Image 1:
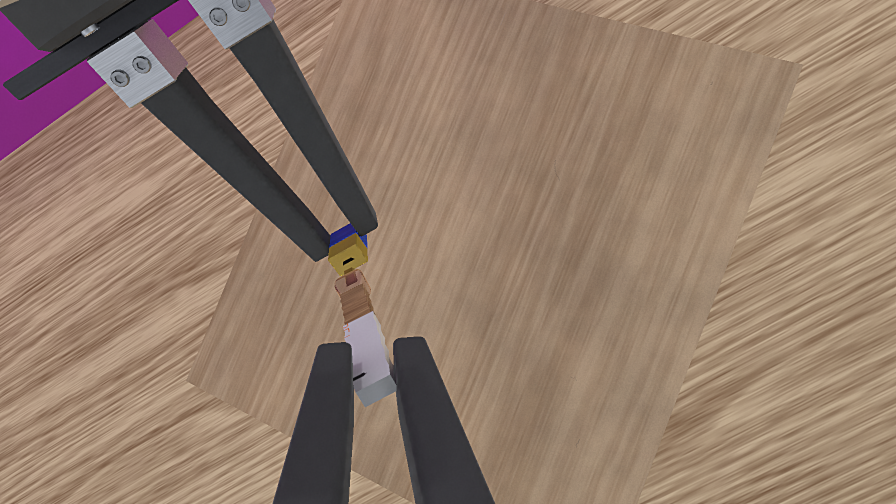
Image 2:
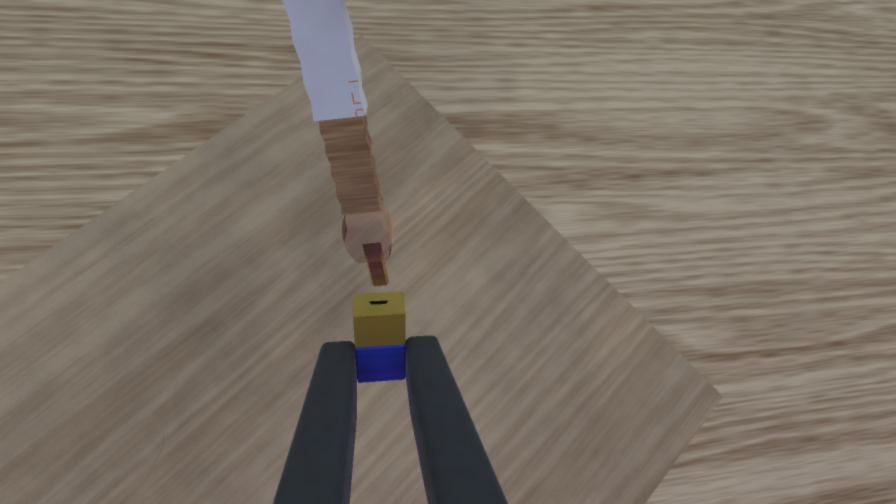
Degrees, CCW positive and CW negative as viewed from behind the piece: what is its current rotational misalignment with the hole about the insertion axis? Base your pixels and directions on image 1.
-6°
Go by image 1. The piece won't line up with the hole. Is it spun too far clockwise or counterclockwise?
It's spun 6° too far clockwise.
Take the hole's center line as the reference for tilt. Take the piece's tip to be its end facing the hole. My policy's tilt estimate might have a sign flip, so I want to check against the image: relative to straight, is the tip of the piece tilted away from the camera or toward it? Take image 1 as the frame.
The tip is tilted away from the camera.
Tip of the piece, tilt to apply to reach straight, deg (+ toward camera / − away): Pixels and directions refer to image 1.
7°
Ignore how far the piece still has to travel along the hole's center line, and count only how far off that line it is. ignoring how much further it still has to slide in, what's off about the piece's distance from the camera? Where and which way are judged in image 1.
it's too far
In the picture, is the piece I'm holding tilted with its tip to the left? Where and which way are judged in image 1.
Yes
